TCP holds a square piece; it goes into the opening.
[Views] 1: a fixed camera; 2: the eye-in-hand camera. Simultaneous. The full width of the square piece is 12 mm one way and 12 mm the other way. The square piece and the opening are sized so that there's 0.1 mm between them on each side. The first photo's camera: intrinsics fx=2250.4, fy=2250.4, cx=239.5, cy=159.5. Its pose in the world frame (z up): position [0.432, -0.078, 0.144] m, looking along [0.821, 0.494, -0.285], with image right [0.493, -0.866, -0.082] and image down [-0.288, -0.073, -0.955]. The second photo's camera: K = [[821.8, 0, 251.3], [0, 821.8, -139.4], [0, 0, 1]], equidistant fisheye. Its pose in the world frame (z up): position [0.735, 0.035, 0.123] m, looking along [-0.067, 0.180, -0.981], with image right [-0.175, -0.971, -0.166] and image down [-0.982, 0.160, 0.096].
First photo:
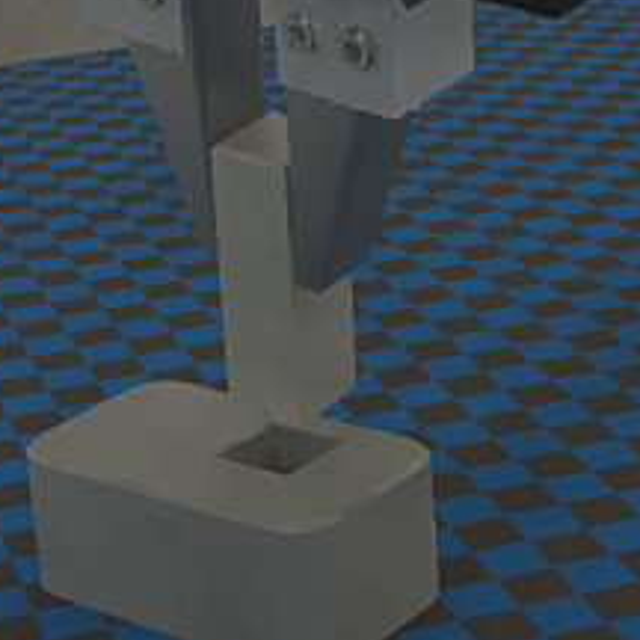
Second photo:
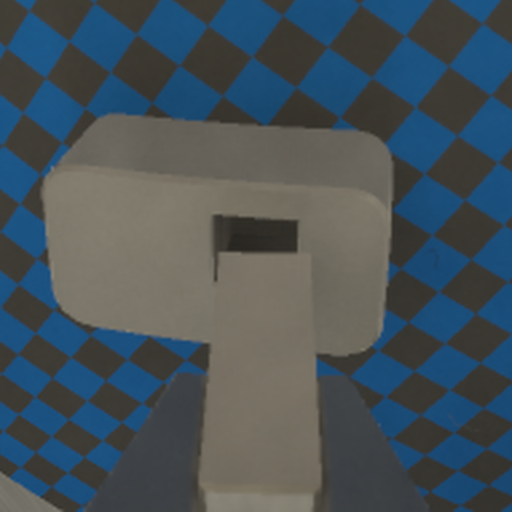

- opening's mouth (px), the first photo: x=279, y=447
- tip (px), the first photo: x=292, y=396
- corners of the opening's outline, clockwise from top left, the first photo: x=215, y=454, x=272, y=422, x=343, y=440, x=286, y=474
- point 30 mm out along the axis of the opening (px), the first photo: x=261, y=235
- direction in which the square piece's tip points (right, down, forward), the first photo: [0.06, 0.88, 0.47]
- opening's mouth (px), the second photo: x=254, y=254
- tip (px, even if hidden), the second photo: x=264, y=281
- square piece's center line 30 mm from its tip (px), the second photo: x=260, y=456
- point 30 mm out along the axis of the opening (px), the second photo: x=211, y=386
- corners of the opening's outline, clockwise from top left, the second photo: x=212, y=215, x=297, y=222, x=295, y=290, x=213, y=283
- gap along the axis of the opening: 7.7 mm
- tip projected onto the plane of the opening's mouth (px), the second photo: x=272, y=252
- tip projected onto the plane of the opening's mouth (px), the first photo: x=297, y=450

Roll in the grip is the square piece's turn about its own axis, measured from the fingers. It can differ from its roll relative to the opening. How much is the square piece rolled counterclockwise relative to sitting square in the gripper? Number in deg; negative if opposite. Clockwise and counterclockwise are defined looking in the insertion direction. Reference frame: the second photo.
0

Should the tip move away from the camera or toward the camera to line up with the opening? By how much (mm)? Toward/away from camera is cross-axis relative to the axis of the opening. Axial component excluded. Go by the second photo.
away, 1.1 mm

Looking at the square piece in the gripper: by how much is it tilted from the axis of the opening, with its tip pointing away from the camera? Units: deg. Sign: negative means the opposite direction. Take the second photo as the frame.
-6

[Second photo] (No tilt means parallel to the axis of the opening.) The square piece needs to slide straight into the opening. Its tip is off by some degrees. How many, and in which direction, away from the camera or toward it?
6 degrees, toward the camera.
